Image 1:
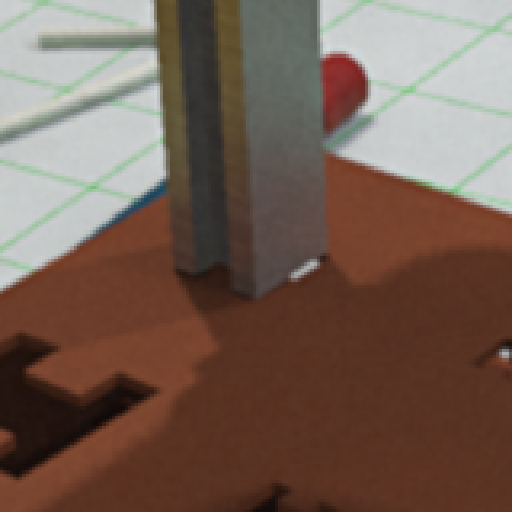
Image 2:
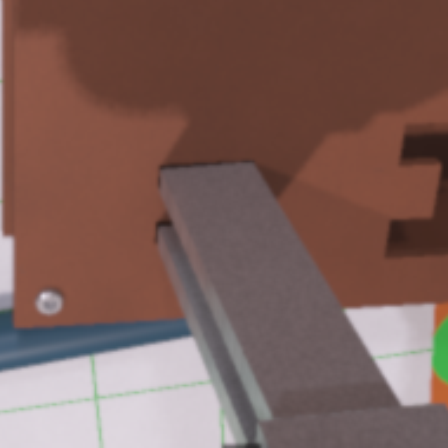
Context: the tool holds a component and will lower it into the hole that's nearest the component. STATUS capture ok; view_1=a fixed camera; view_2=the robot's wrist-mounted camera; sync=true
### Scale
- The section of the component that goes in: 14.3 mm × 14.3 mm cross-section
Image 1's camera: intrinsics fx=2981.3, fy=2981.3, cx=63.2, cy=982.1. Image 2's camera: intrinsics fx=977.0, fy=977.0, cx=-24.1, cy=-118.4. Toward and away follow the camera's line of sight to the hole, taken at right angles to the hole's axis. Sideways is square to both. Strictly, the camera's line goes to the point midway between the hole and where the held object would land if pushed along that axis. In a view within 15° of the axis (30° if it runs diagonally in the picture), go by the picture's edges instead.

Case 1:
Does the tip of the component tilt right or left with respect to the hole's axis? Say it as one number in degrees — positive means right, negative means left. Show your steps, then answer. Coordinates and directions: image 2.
Tip at (204, 205)
30 mm back along its center line: (279, 355)
If it were straight, that would be at (272, 361)
The difference has a component of 8.4 px right
At about 8.09 px/mm, that's 8.4 / 8.09 = 1.0 mm
Its tail end leans asin(1.0 / 30) = 2° that way, so its tip points left
Answer: -2
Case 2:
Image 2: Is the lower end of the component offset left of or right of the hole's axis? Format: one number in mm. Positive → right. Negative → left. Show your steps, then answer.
Tip at (204, 205), hole at (204, 203)
Gap along the axis ≈ 0.5 mm
Pushed straight in, it lands at (203, 203)
Its miss has a component of 0.4 px left
Scale that way ≈ 6.53 px/mm
Offset = 0.4 / 6.53 = 0.1 mm
Answer: -0.1
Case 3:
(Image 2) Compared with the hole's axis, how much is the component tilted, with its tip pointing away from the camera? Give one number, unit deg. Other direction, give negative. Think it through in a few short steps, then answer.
Tip at (204, 205)
30 mm back along its center line: (279, 355)
If it were straight, that would be at (272, 361)
The difference has a component of 3.5 px closer to the camera
At about 6.08 px/mm, that's 3.5 / 6.08 = 0.6 mm
Its tail end leans asin(0.6 / 30) = 1° that way, so its tip points farther from the camera
Answer: 1
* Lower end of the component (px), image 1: (250, 258)
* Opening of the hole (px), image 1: (251, 262)
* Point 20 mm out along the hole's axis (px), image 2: (245, 298)
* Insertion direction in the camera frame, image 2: [-0.06, -0.33, 0.94]
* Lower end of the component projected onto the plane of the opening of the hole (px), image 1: (250, 262)
